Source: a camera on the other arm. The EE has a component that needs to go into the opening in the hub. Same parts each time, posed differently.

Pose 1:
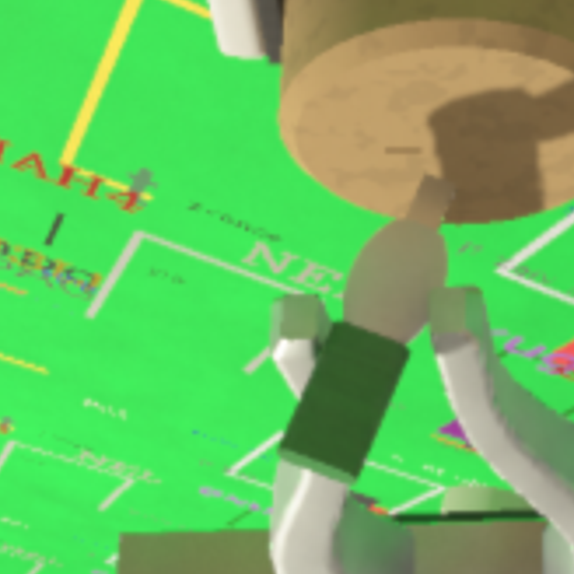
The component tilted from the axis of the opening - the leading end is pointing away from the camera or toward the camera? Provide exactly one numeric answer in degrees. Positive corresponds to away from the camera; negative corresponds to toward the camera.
1
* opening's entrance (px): (403, 150)
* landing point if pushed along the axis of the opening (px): (441, 158)

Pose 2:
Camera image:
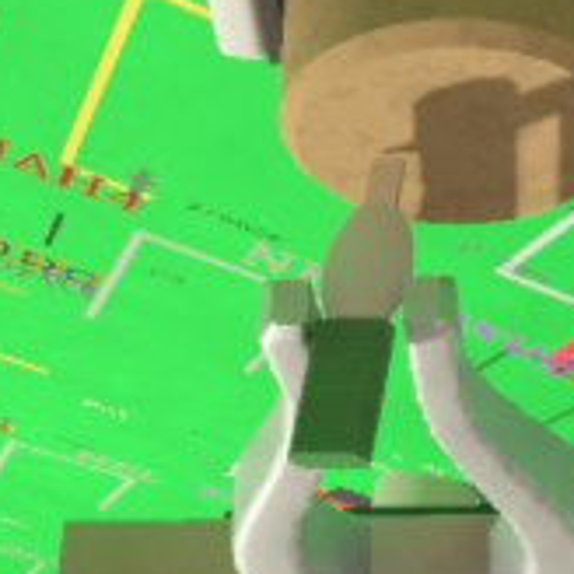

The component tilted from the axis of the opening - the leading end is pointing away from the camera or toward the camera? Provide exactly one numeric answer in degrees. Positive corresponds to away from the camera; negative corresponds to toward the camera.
2
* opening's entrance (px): (403, 150)
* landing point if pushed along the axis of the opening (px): (389, 152)

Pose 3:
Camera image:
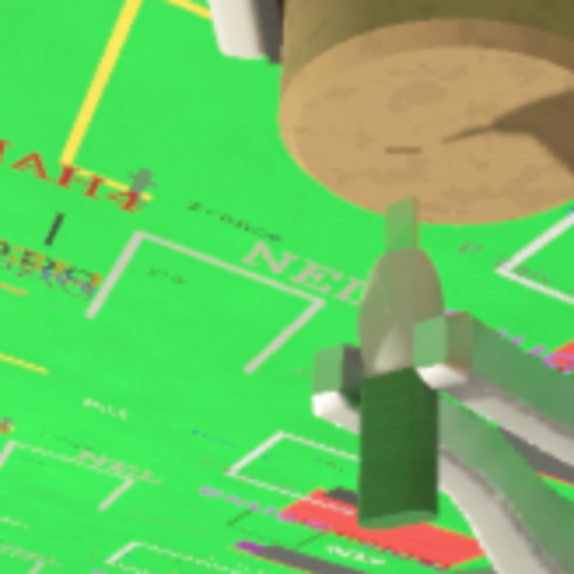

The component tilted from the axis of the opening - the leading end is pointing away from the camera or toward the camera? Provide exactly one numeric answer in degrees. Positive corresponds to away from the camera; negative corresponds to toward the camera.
0
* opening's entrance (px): (403, 150)
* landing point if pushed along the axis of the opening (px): (402, 150)
